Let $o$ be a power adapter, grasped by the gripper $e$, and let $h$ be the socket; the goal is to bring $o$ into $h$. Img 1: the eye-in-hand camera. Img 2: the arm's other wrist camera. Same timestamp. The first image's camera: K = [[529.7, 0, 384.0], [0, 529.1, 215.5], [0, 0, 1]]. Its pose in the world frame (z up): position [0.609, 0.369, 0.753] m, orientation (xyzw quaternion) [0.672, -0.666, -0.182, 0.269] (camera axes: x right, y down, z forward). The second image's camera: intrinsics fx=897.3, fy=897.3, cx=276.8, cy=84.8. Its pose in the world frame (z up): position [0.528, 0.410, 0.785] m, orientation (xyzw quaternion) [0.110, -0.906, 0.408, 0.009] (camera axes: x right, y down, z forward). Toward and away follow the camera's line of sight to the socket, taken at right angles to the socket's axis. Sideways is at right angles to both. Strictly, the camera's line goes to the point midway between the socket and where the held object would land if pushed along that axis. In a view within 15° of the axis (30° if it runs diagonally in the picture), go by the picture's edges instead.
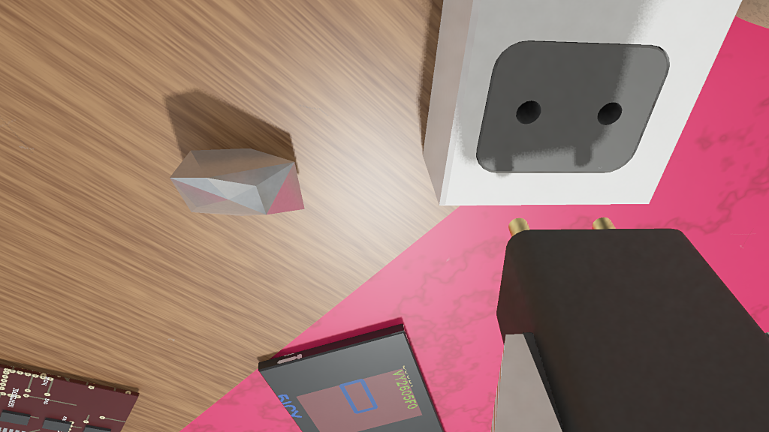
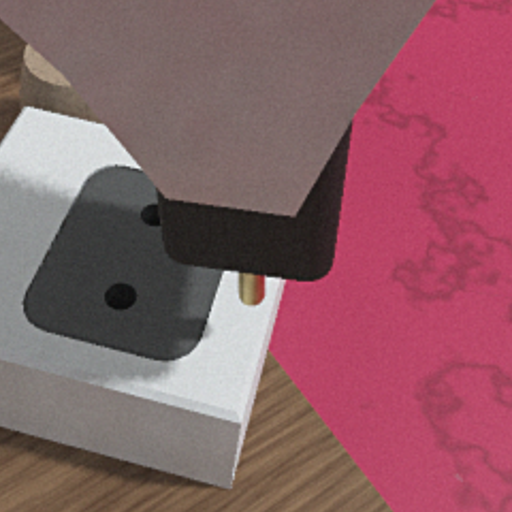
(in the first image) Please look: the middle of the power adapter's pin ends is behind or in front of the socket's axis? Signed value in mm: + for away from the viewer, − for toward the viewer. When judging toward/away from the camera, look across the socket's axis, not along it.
15.5
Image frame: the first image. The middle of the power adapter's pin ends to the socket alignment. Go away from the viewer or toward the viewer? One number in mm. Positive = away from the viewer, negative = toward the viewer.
-15.5
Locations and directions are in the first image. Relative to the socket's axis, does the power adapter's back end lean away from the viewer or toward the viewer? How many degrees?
7° toward
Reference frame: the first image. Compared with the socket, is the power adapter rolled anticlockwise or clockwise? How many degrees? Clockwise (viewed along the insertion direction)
4° anticlockwise
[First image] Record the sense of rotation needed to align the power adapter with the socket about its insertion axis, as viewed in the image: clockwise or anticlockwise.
clockwise
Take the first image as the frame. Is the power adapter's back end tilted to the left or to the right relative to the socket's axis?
Left
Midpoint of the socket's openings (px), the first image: (569, 113)
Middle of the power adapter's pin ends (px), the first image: (559, 224)
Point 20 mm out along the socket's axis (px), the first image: (610, 160)
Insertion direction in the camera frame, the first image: [-0.11, -0.60, 0.79]
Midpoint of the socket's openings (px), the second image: (138, 253)
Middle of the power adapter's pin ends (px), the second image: (261, 246)
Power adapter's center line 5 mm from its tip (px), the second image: (261, 229)
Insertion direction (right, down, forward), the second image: [-0.11, 0.74, 0.67]
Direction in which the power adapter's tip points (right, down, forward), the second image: [-0.02, 0.67, 0.74]
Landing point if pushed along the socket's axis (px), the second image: (254, 287)
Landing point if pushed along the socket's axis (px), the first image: (541, 194)
